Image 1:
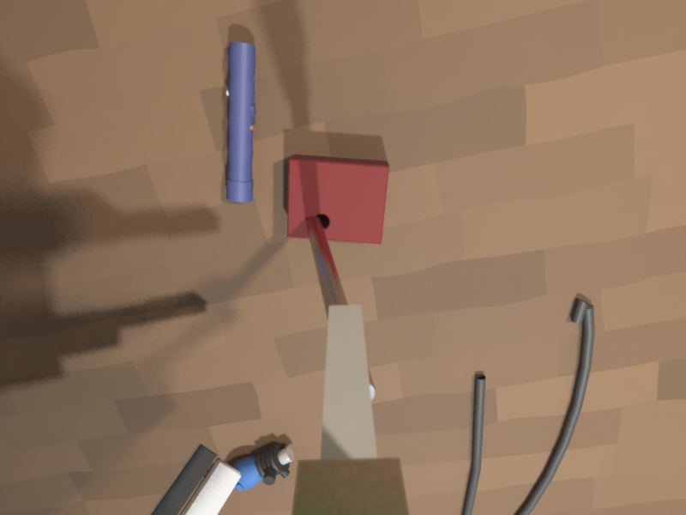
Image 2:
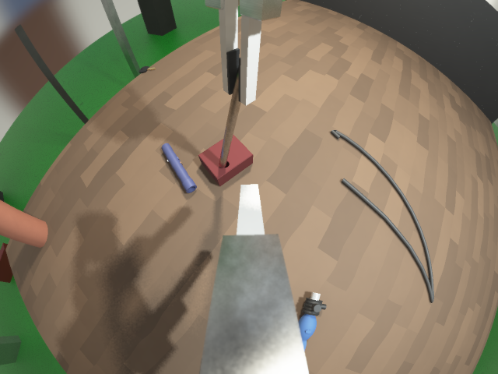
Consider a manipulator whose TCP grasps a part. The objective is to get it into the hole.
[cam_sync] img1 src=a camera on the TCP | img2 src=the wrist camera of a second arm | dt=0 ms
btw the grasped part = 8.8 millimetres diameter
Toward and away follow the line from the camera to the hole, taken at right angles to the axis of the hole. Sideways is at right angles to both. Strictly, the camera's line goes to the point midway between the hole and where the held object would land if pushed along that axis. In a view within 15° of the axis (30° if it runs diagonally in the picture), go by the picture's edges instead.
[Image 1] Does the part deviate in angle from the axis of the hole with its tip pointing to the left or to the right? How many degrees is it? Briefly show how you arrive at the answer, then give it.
Tip at (313, 223)
50 mm back along its center line: (324, 262)
If it were straight, that would be at (300, 253)
The difference has a component of 25.5 px to the right
At about 2.21 px/mm, that's 25.5 / 2.21 = 11.5 mm
Its tail end leans asin(11.5 / 50) = 13° that way, so its tip points to the left
Answer: Left, 13°
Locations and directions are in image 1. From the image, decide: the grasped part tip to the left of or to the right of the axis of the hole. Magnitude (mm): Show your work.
Tip at (313, 223), hole at (321, 221)
Gap along the axis ≈ 3.7 mm
Pushed straight in, it lands at (314, 221)
Its miss has a component of 6.5 px to the left
Scale that way ≈ 1.75 px/mm
Offset = 6.5 / 1.75 = 3.7 mm
Answer: Left, 3.7 mm
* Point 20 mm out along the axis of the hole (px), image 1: (317, 232)
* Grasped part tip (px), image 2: (222, 164)
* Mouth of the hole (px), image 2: (225, 164)
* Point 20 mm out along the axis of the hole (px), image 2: (223, 155)
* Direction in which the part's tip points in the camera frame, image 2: [-0.22, 0.44, 0.87]
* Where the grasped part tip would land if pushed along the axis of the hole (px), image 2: (222, 166)
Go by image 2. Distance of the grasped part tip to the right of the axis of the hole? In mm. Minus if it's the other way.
-3.5
